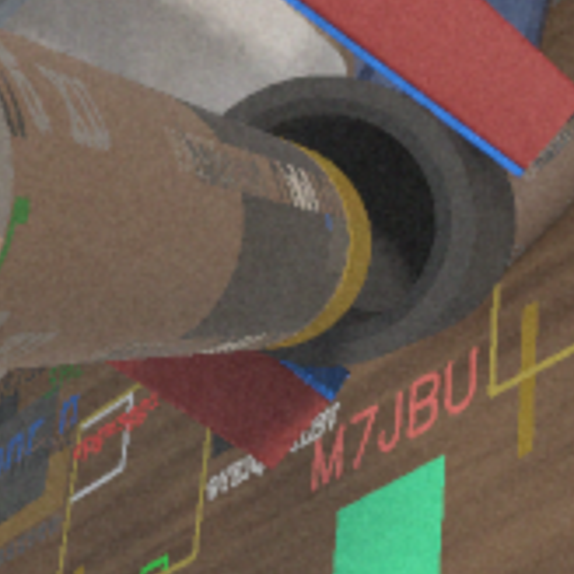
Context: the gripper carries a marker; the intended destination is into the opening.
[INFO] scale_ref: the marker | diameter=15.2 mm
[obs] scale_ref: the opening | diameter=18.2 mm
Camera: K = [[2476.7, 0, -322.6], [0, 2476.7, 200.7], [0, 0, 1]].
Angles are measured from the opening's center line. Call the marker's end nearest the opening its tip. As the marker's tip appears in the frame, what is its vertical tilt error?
Tip tilted down
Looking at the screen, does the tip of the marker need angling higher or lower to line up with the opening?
Higher
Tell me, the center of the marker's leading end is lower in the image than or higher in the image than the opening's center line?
Lower
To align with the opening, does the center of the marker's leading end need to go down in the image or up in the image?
Up
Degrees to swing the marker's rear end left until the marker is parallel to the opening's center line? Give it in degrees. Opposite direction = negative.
0.2
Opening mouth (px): (321, 220)
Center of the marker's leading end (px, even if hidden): (266, 244)
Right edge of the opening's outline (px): (433, 221)
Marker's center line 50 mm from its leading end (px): (111, 221)
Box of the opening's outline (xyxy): [213, 113, 433, 328]
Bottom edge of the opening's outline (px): (321, 328)
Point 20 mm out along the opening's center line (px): (282, 221)
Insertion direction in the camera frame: [0.39, 0.00, 0.92]
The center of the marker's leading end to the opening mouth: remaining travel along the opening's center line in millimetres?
Unclear from nearly end-on: about 14 to 36 mm. A look from the side would settle it.
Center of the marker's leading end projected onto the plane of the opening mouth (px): (325, 240)
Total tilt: 2.1 degrees
